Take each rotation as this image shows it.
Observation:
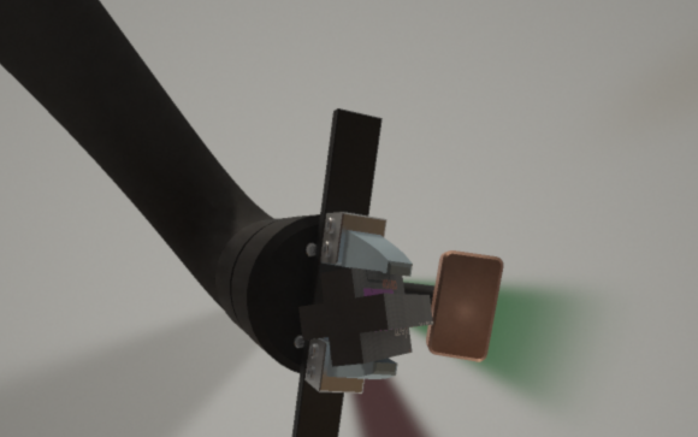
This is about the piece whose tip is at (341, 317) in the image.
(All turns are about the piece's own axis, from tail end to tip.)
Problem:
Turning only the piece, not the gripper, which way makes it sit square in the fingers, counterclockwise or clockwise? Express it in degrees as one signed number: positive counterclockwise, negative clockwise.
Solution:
-17
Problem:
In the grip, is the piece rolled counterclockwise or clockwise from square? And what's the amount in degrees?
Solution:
Counterclockwise, 17°
